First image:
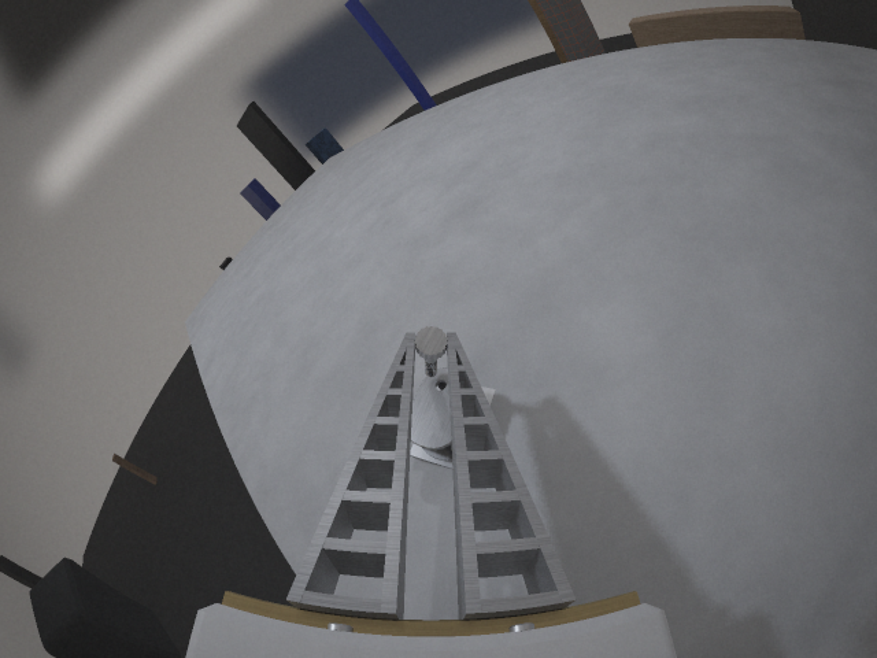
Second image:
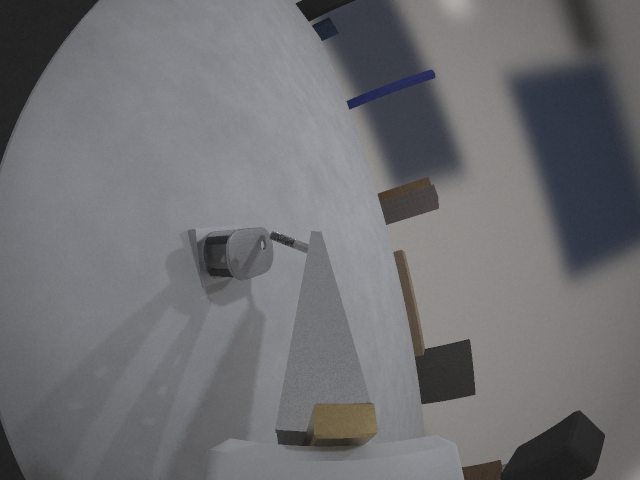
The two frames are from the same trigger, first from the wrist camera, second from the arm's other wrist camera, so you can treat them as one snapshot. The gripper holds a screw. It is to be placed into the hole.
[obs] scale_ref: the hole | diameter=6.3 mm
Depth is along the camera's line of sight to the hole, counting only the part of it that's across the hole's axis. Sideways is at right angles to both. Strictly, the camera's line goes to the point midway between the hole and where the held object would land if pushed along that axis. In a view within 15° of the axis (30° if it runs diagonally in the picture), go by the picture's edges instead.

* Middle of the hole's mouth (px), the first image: (440, 385)
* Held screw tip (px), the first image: (431, 372)
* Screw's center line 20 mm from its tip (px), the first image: (431, 356)
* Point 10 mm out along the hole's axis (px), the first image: (434, 376)
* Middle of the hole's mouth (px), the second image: (263, 244)
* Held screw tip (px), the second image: (272, 235)
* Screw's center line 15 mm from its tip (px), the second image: (291, 242)
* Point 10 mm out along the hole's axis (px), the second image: (276, 244)
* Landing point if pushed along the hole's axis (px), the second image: (266, 235)
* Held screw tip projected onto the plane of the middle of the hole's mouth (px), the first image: (434, 376)
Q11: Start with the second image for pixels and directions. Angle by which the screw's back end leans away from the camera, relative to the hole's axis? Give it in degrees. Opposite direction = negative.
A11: 2
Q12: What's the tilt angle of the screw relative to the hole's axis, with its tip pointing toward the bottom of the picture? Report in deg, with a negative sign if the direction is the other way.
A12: -21
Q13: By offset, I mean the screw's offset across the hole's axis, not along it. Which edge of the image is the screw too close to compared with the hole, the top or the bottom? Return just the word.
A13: top
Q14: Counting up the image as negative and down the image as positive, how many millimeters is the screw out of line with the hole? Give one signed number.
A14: -6 mm
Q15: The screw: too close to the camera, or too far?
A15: Too far
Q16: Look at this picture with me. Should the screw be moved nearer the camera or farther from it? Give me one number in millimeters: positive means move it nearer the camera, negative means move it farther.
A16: +4 mm
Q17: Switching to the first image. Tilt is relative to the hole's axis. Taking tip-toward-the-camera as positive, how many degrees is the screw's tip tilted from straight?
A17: -17 degrees
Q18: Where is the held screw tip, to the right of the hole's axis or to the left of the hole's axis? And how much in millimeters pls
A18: 0 mm
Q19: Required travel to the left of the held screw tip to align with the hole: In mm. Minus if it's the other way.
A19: 0
